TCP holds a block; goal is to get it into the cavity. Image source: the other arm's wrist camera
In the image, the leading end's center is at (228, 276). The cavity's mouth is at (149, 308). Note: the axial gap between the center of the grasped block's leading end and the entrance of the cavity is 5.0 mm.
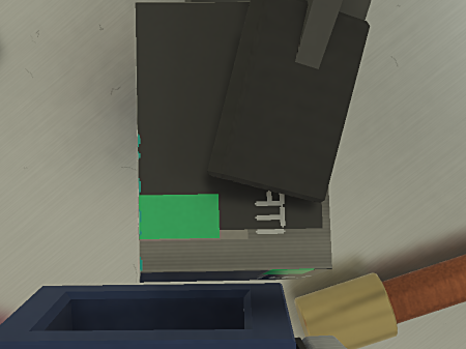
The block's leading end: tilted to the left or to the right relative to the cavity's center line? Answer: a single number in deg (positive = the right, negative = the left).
0

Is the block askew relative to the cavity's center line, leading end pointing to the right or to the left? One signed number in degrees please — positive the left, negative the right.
0

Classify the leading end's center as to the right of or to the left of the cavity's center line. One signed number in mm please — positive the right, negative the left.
12

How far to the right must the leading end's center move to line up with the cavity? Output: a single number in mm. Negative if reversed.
-12

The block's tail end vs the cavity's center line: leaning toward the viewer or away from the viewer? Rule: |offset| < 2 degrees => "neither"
away

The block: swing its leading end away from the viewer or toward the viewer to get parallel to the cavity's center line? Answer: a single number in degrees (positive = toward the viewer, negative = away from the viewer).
-15

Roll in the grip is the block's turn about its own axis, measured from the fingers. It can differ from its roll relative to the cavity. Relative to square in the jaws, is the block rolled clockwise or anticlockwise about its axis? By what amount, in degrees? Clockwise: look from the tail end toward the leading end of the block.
clockwise, 15 degrees

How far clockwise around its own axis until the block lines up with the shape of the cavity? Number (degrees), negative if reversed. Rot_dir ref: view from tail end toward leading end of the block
7
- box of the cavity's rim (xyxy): [38, 290, 244, 329]
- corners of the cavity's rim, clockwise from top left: (70, 293), (243, 290), (244, 327), (38, 329)
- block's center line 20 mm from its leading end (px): (224, 142)
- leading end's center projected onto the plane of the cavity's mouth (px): (229, 309)
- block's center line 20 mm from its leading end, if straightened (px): (225, 138)
